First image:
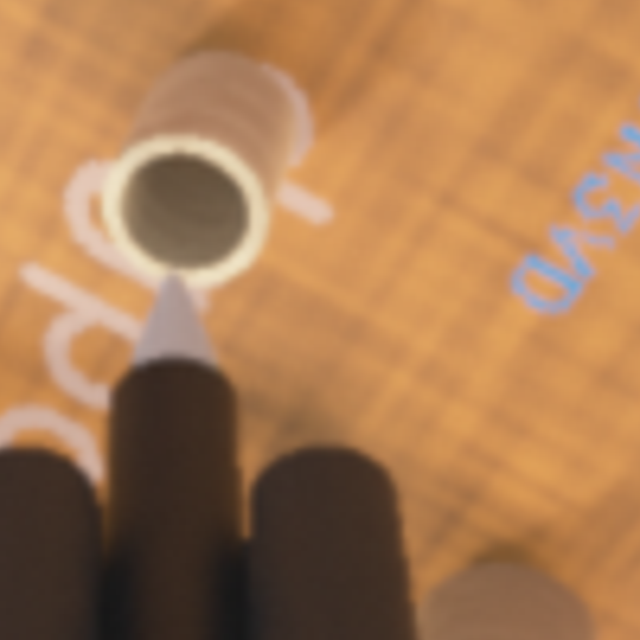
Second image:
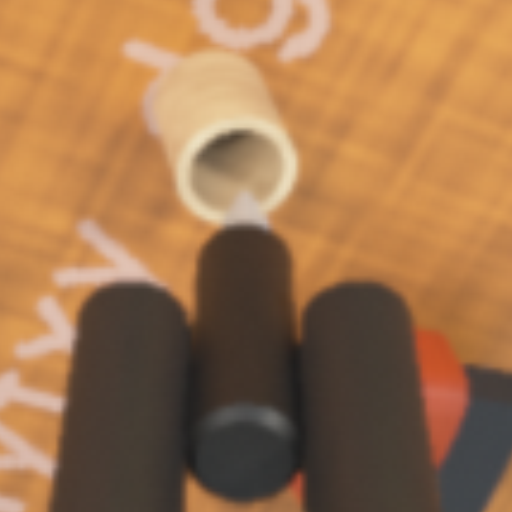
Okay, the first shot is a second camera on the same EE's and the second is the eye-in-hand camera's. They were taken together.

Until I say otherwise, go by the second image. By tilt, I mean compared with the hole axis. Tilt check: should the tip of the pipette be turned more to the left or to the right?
left
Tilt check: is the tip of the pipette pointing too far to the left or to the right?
right
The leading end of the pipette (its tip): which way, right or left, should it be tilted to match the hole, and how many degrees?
Left, 9°
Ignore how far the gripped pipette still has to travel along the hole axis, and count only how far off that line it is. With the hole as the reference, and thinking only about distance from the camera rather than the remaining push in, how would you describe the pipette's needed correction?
Further from the camera
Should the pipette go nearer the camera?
No
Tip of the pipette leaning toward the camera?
No
